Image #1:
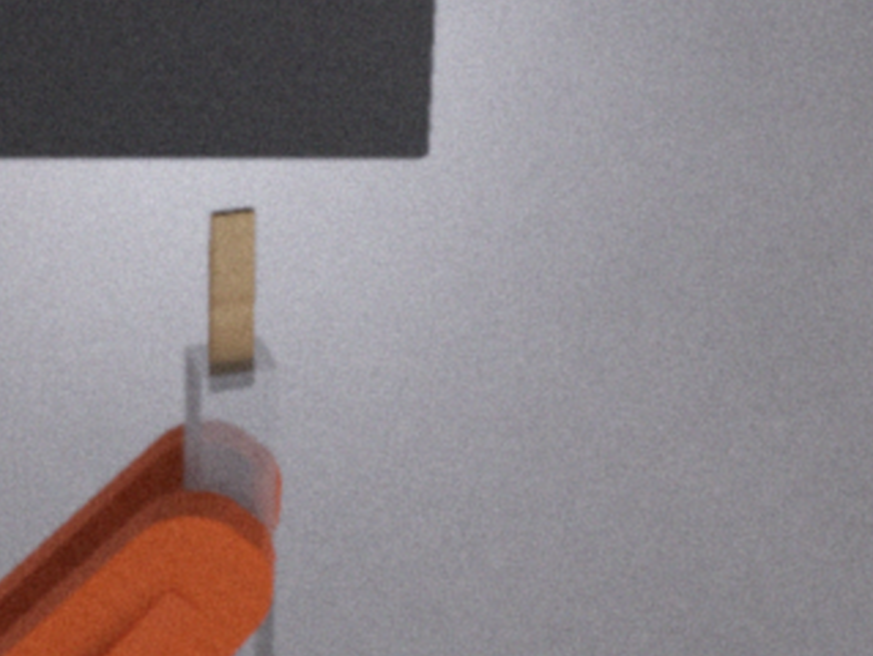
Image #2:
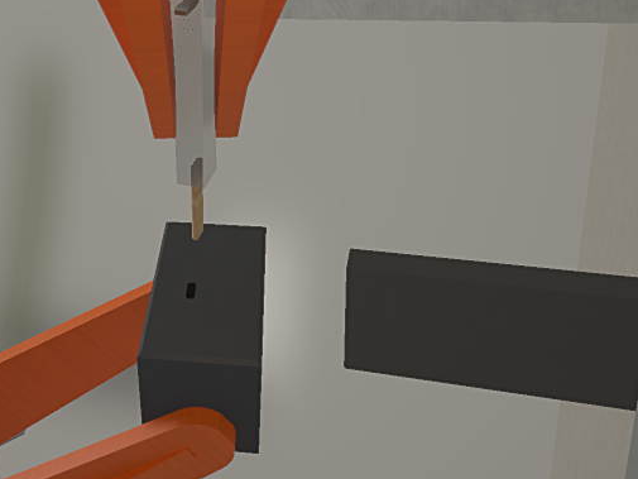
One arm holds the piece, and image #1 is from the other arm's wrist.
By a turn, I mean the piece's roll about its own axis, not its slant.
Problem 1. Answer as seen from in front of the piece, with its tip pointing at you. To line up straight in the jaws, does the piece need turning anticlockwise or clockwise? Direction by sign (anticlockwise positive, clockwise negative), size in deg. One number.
-21

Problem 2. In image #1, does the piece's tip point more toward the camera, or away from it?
Toward

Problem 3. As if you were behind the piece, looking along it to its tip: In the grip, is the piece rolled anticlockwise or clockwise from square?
Clockwise
